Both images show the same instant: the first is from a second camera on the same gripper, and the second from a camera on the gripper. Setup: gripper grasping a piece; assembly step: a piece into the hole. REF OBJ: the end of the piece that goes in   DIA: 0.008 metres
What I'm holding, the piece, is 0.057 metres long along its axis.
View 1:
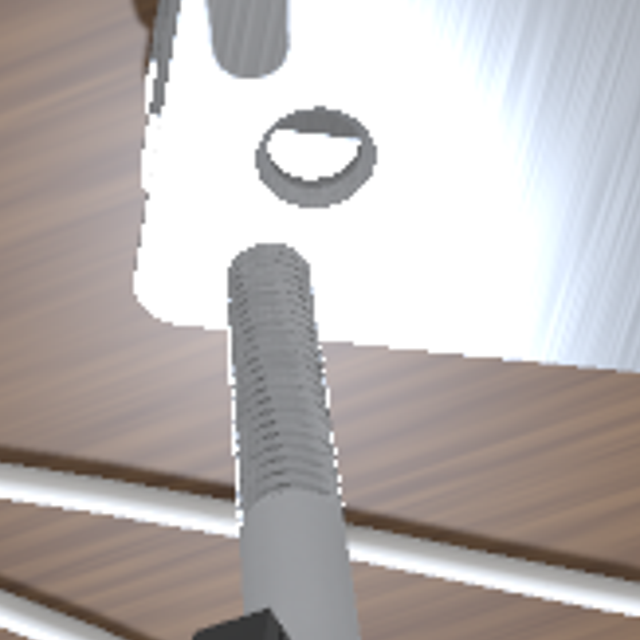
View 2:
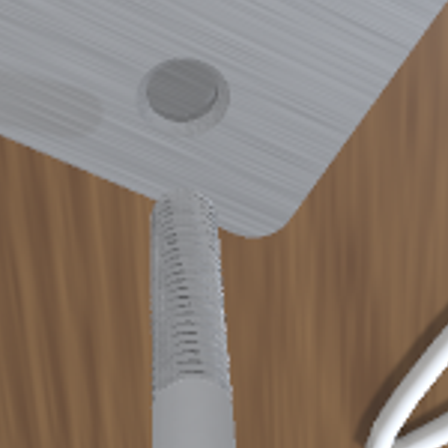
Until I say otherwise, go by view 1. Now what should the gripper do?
Shift the piece 5.7 mm to the right and 0.7 mm toward the viewer. Then guide it straight in.
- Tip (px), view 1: (268, 275)
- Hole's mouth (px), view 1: (315, 158)
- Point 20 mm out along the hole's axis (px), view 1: (332, 291)
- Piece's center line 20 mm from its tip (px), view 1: (283, 435)
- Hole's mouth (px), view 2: (182, 98)
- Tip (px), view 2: (183, 214)
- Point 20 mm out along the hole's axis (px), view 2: (191, 196)
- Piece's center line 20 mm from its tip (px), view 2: (189, 336)
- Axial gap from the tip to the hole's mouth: 16.2 mm
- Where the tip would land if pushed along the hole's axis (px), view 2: (177, 134)
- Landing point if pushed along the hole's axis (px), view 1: (260, 169)
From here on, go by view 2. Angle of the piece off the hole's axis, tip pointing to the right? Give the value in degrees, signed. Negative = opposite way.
1
